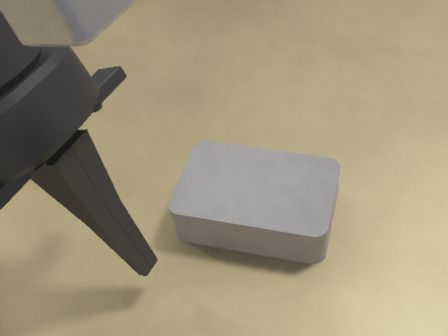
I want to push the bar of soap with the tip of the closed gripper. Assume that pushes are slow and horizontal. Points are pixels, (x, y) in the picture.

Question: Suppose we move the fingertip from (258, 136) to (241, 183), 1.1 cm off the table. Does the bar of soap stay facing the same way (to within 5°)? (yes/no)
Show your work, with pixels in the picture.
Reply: In the picture, it goes mostly down.
The center of mass is at (257, 199).
The push's line passes left of the center of mass.
Pushing down, left of the center of mass, turns it counterclockwise.
Answer: no
